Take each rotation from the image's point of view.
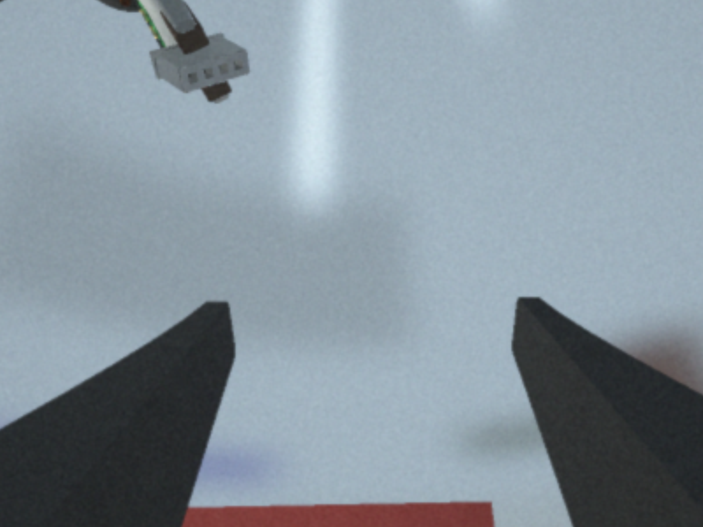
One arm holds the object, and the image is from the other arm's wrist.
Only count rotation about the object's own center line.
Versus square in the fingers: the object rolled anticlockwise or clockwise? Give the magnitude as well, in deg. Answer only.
clockwise, 17 deg
